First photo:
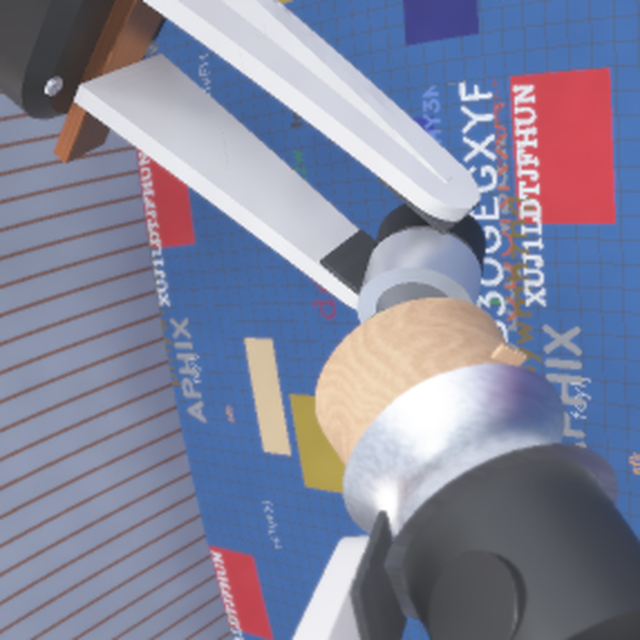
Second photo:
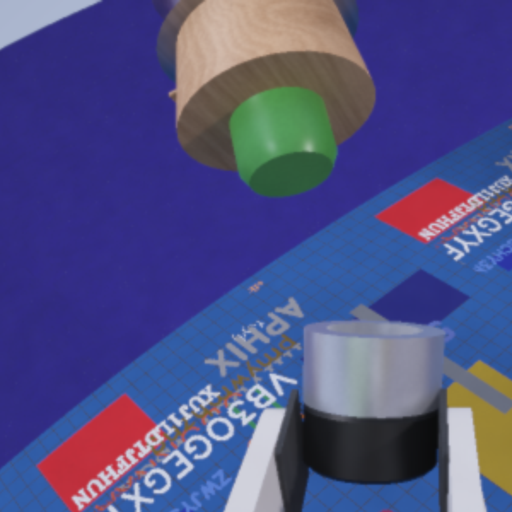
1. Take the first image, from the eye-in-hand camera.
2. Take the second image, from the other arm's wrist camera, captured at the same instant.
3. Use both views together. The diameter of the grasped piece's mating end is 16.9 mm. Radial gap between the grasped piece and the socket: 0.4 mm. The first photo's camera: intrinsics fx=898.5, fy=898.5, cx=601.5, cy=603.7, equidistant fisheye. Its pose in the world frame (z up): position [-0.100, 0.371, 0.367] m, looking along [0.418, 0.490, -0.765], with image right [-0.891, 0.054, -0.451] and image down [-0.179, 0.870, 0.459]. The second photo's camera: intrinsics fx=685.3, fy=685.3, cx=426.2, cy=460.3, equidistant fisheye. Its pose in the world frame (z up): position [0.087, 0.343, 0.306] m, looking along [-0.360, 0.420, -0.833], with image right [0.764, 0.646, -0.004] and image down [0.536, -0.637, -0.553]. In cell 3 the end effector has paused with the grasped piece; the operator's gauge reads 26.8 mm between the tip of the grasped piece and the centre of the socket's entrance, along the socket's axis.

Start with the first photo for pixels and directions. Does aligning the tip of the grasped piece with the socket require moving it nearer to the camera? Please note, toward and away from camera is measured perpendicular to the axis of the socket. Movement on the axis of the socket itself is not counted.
No

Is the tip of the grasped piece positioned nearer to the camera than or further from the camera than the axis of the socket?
Nearer

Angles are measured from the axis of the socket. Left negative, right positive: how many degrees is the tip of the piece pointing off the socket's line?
-27°

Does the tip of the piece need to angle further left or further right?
Further right

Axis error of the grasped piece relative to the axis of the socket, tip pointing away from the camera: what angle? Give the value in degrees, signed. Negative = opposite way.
10

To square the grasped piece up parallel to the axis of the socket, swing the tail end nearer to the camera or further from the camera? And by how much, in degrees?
Further, 10°

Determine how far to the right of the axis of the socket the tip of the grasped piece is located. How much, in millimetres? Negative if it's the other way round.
-4.1

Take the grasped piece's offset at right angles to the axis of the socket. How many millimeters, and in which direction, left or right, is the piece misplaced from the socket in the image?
4.1 mm, left
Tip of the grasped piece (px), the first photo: (388, 339)
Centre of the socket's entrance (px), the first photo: (415, 313)
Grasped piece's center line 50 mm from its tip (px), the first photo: (503, 539)
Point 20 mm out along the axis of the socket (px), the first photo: (401, 379)
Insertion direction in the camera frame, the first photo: [0.01, -0.87, 0.50]
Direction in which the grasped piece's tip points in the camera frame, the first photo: [-0.48, -0.76, 0.44]
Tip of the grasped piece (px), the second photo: (291, 175)
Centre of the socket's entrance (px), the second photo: (374, 328)
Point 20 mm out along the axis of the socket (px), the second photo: (379, 219)
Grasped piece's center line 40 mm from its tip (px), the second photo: (252, 11)
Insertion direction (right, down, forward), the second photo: [-0.05, 0.95, 0.31]
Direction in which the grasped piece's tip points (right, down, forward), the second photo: [0.27, 0.96, -0.08]
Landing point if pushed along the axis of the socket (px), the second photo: (286, 332)
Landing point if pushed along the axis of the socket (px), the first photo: (410, 249)
